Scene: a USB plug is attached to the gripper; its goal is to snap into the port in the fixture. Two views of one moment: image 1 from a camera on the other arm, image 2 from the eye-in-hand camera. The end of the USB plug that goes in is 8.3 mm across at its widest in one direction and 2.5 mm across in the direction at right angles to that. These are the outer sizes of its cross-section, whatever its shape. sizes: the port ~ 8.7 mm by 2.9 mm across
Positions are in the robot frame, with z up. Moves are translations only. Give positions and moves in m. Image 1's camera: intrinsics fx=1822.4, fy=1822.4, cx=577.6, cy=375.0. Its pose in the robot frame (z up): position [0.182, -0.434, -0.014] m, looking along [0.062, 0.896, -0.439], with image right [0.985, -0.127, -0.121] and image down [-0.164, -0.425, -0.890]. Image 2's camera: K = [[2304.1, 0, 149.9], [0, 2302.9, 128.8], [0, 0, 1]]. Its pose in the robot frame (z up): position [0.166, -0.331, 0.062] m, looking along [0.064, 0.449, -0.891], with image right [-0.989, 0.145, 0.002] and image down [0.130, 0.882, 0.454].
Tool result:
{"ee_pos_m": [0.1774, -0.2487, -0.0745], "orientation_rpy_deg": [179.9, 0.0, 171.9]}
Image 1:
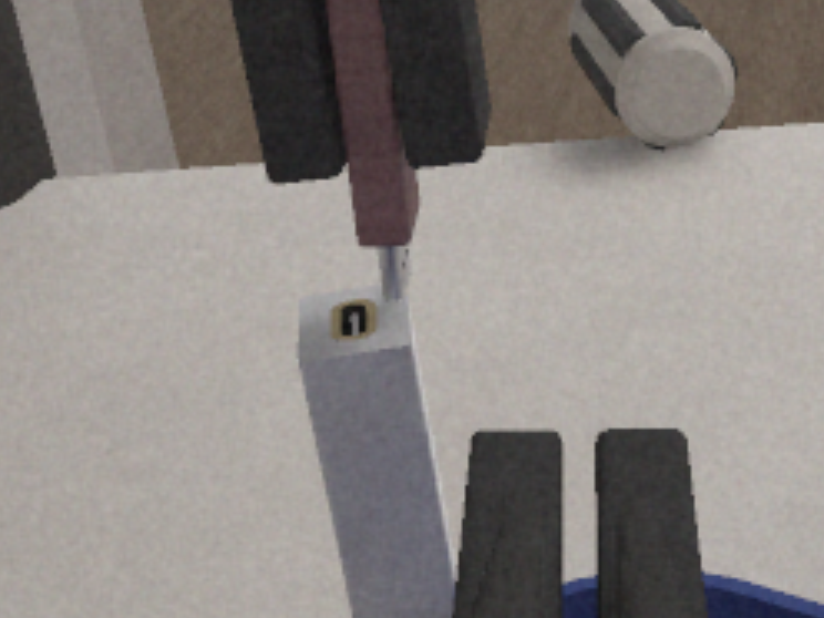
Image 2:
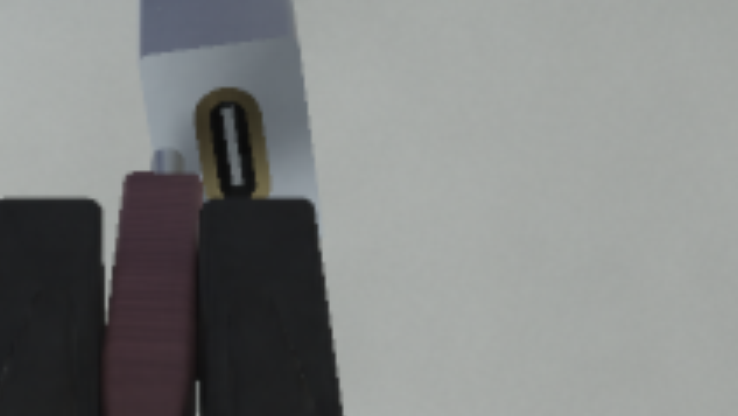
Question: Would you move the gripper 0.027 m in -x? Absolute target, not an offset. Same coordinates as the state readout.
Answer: [0.1504, -0.2487, -0.0745]
